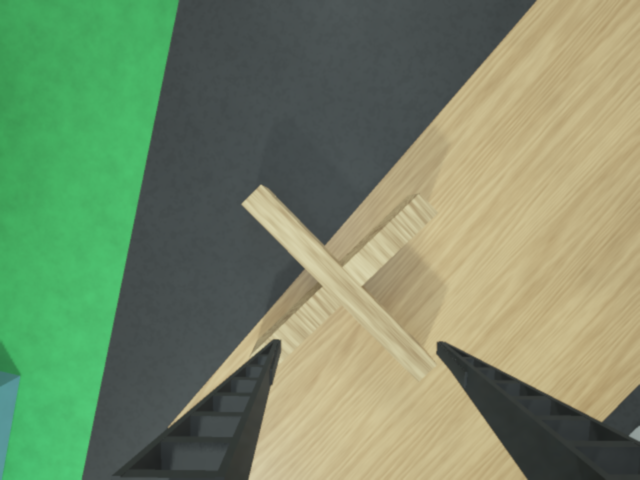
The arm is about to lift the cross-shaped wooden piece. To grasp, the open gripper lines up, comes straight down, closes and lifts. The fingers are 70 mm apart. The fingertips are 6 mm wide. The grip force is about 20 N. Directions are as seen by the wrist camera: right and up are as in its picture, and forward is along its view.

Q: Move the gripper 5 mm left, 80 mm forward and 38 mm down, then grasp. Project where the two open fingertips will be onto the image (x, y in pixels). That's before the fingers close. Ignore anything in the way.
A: (288, 360) and (386, 361)

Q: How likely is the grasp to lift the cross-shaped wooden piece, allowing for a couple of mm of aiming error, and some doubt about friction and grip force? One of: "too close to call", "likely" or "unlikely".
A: unlikely

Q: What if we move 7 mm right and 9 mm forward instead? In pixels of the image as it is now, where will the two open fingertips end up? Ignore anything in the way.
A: (297, 339) and (442, 341)

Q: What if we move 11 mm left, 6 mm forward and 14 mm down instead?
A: (259, 370) and (408, 372)

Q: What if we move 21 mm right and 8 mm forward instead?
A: (327, 340) and (473, 342)

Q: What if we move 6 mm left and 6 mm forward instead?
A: (271, 341) and (419, 343)
